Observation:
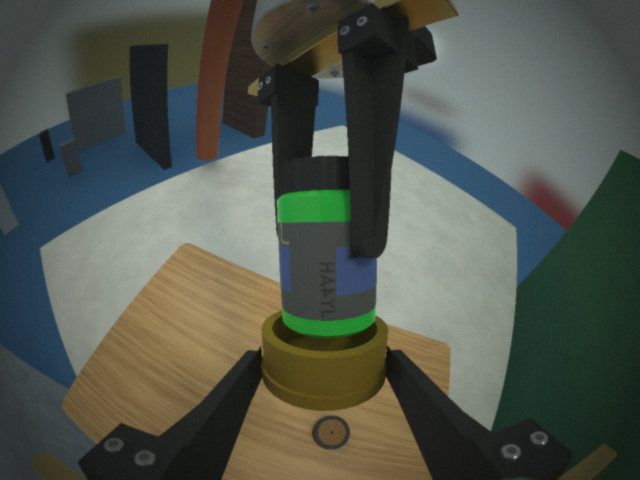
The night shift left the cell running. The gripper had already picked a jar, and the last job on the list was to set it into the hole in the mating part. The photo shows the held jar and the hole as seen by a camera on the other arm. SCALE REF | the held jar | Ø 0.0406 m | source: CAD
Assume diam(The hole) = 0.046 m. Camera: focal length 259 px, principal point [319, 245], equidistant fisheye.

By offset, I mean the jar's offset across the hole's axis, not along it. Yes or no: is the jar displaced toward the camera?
No
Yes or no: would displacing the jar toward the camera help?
Yes
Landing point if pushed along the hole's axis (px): [329, 323]
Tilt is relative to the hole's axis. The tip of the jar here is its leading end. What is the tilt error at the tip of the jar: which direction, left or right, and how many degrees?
Right, 2.1°
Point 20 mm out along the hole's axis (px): [325, 281]
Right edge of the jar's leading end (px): [370, 318]
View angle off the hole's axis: 65.6°
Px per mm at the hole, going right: 2.3
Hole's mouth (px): [324, 325]
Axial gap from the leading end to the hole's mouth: 2 mm
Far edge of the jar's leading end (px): [329, 306]
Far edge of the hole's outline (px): [325, 307]
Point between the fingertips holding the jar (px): [324, 250]
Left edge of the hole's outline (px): [273, 323]
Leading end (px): [329, 319]
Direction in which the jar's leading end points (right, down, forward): [0.03, 0.99, 0.11]
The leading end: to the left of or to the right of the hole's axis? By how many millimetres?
2 mm right
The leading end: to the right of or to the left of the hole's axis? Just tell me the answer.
Right
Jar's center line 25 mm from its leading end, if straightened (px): [330, 264]
